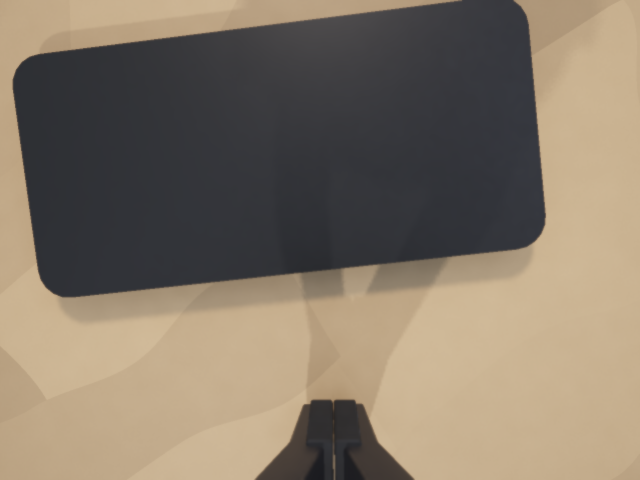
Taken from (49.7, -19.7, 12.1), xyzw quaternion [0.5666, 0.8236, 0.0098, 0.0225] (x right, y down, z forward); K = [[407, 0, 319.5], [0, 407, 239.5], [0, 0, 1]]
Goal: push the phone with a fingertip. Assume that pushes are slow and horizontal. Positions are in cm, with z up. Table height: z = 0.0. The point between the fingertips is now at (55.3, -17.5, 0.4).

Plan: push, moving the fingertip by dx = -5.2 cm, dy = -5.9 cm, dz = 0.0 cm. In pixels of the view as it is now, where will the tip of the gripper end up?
(207, 191)

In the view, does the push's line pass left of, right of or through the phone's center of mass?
Left of it

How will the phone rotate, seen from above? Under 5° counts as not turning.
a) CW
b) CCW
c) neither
a
